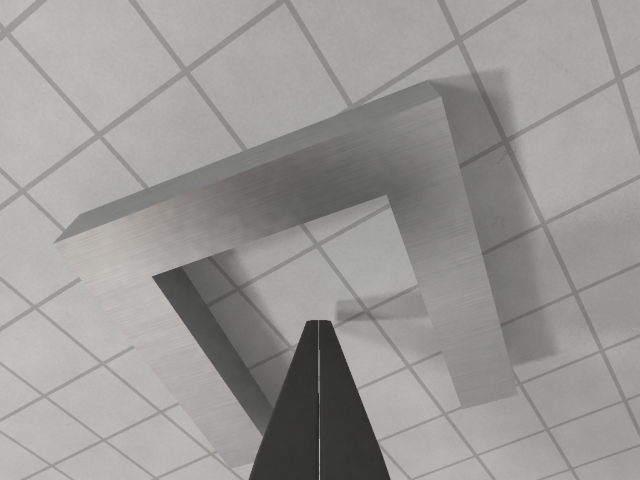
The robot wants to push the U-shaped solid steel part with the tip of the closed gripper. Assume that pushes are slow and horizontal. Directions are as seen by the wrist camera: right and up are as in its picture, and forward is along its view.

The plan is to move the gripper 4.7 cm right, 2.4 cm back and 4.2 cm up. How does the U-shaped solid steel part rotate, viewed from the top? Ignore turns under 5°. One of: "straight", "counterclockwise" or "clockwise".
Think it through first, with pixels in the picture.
The push goes from (318, 328) to (503, 180).
In the picture, it goes mostly right.
The center of mass is at (297, 284).
The push's line passes below the center of mass.
Pushing right, below the center of mass, turns it counterclockwise.
Answer: counterclockwise

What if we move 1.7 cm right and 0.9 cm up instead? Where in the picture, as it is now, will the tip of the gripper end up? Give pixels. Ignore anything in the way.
(374, 298)
